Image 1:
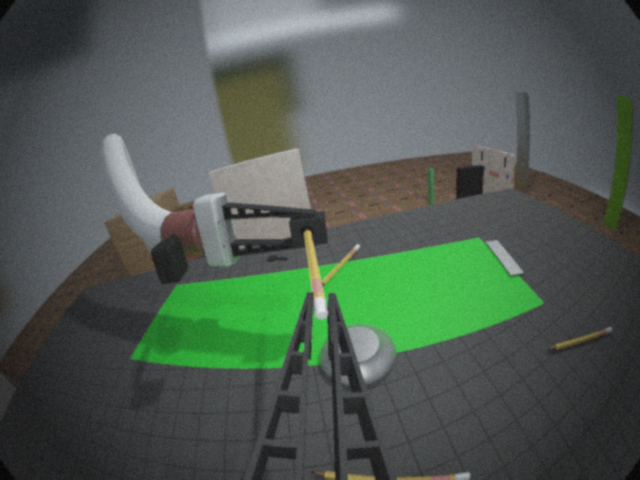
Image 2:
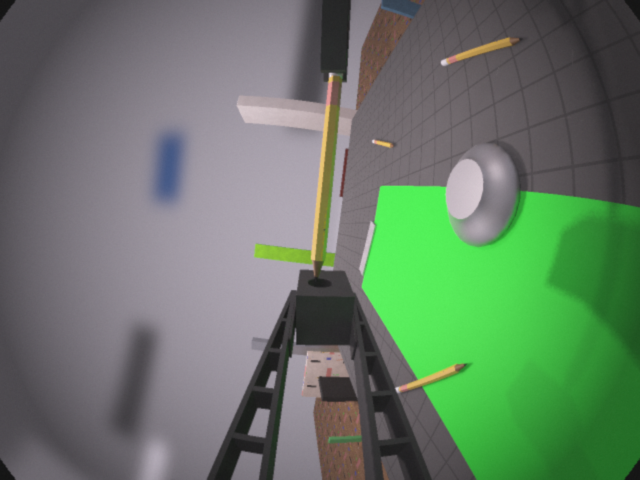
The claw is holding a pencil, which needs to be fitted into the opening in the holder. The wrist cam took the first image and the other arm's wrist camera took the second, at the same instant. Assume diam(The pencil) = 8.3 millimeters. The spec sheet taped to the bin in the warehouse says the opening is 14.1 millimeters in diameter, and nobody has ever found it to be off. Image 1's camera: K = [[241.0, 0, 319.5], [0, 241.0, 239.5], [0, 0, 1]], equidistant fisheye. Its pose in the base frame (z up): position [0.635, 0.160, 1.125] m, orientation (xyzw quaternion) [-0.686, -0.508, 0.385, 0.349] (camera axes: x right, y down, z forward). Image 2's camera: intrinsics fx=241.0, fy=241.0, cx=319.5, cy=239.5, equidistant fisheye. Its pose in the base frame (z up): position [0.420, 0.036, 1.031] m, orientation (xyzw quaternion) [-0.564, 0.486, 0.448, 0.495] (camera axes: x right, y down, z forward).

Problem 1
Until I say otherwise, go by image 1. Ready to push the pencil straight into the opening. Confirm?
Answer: No. Swing the pencil's tail end 7° left, pivoting on its leading end. Move the pencil 2 mm to the far side. Then slide it straight in.

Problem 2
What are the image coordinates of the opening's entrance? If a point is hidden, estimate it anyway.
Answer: (306, 231)

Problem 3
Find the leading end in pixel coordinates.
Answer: (306, 229)

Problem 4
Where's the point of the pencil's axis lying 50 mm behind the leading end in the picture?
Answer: (310, 249)

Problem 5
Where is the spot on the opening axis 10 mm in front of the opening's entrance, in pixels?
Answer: (306, 234)

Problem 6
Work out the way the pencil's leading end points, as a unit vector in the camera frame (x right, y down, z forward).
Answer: [-0.11, -0.41, 0.90]

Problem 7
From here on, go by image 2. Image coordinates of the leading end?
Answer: (316, 281)

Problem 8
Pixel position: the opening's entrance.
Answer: (320, 282)

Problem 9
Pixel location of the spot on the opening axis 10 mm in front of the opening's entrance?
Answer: (321, 266)

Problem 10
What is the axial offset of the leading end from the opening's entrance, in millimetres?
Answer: 0 mm

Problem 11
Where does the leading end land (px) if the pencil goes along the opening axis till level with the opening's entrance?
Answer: (316, 282)

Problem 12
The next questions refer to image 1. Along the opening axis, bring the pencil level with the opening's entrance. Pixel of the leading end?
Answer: (306, 229)
